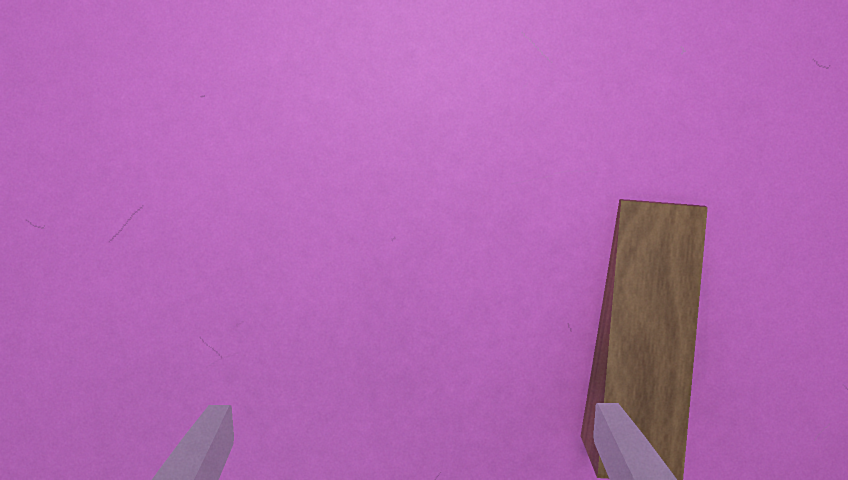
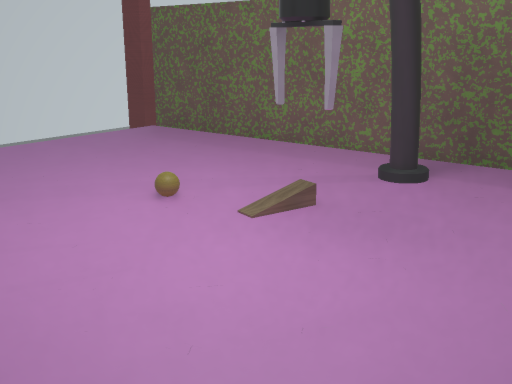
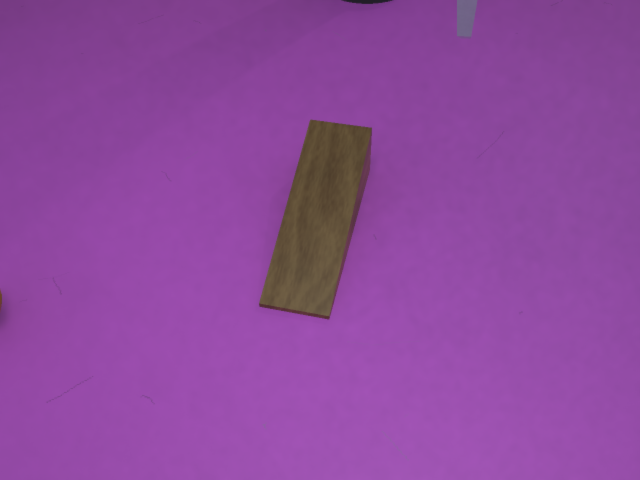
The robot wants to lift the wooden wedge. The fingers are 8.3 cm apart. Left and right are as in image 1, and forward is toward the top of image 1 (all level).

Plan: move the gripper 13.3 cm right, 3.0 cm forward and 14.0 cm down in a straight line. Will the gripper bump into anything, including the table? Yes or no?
No
